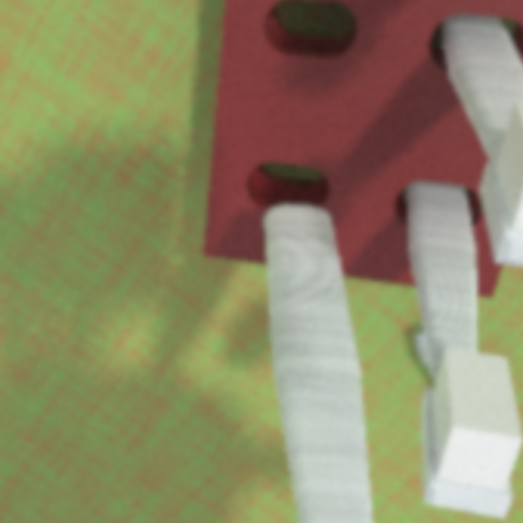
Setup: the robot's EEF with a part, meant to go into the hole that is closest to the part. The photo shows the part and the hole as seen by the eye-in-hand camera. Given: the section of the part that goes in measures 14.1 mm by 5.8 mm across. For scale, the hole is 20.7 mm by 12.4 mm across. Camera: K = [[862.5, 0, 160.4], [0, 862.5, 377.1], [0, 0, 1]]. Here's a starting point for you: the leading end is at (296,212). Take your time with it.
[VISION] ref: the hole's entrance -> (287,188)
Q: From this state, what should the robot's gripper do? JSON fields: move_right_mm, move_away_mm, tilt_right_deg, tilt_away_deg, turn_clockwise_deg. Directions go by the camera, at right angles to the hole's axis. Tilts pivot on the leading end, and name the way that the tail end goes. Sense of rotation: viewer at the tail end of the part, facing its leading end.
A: {"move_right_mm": -3.5, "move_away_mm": 5.4, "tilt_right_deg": -9, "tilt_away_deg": -1, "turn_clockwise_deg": 1}
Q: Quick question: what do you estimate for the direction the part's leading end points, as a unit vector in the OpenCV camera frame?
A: [0.07, -0.58, 0.81]
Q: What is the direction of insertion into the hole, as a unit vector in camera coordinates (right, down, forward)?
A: [0.22, -0.53, 0.82]
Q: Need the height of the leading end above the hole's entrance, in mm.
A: 27.1 mm
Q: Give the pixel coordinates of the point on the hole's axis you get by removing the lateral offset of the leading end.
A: (275,231)
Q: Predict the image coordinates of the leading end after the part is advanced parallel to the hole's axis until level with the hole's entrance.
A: (307,171)
